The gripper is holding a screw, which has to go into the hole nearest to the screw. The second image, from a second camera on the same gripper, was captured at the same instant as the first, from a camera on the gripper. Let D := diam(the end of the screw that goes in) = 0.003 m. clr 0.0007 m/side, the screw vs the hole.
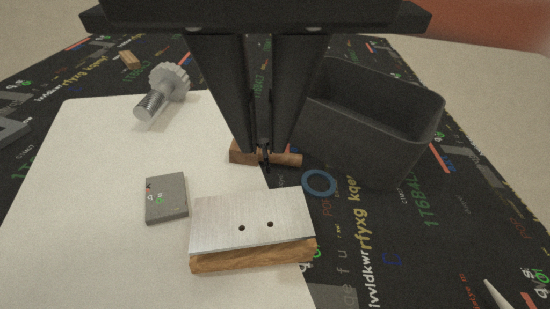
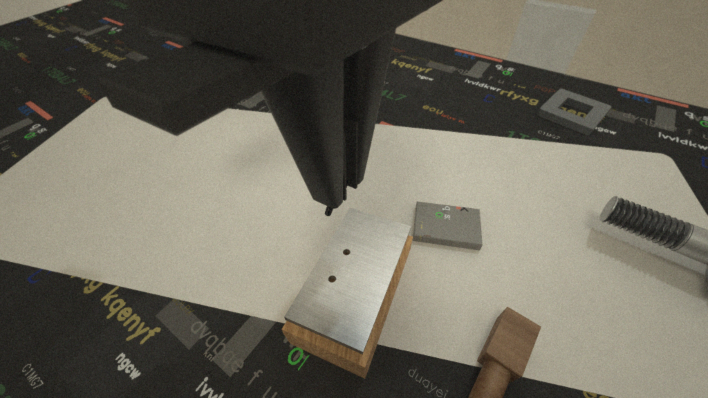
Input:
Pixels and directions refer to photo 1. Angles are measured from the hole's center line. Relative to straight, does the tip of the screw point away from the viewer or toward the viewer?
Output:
toward

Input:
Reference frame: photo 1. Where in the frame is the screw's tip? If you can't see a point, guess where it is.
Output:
(268, 172)

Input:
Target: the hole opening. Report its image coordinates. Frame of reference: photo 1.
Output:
(270, 224)

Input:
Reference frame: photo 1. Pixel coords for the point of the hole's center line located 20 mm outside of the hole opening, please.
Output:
(269, 208)

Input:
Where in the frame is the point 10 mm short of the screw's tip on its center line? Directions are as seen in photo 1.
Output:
(265, 157)

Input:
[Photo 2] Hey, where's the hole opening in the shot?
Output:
(332, 278)

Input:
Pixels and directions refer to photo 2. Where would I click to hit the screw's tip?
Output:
(327, 213)

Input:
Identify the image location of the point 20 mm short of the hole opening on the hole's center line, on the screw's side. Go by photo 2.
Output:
(330, 258)

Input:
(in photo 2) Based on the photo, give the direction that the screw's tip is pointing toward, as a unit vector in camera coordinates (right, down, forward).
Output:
[-0.29, 0.68, 0.68]

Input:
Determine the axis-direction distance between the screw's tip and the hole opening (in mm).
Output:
54.0

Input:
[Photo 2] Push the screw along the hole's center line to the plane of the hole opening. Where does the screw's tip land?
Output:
(333, 279)

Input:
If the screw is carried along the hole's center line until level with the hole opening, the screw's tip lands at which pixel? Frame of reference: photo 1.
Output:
(270, 223)

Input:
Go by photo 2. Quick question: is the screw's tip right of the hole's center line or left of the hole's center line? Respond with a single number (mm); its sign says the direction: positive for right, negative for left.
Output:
+0.6

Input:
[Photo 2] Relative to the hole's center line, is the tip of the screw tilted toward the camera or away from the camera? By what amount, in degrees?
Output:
Hard to tell from this view: probably between 18° toward and 19° away. I'd look again from closer, or from another side.

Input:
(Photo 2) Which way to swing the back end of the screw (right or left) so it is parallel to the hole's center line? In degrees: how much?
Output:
Unclear from this view: probably between 34° left and 1° left. I'd look again from closer, or from another side.
